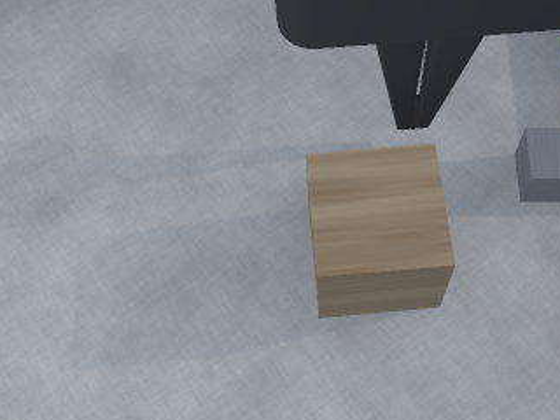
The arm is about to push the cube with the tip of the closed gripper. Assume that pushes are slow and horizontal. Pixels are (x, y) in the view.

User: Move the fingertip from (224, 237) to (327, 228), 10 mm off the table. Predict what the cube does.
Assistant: It slides, and turns clockwise by about 15° (seen from above).
